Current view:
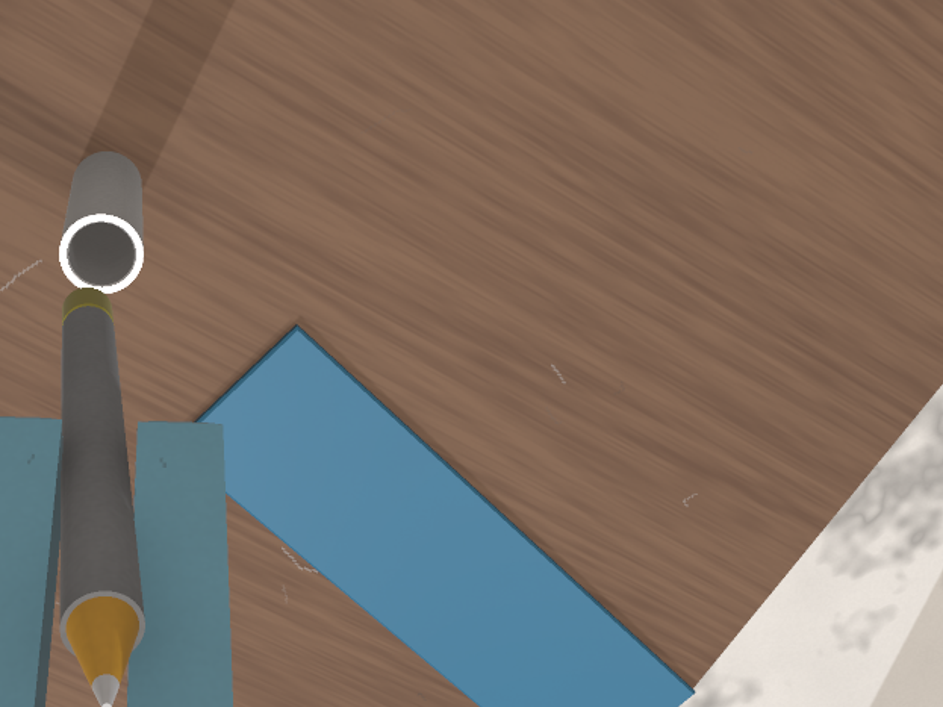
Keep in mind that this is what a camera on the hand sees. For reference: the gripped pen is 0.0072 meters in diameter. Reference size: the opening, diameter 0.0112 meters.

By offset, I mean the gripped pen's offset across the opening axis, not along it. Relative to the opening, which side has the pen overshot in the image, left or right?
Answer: Left
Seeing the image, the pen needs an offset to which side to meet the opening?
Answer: The right
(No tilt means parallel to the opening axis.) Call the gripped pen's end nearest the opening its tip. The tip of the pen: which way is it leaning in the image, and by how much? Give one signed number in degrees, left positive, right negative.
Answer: 3°
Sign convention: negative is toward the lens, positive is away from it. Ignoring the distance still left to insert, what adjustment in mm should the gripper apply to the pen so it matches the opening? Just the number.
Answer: 1.3
